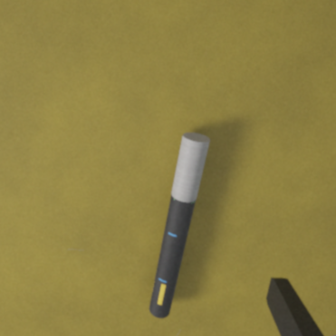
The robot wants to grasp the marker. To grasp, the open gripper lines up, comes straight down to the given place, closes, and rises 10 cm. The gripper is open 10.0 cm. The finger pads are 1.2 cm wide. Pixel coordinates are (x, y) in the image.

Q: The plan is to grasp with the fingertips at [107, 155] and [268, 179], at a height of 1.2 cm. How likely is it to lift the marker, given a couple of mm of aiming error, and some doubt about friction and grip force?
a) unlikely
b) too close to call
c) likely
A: b
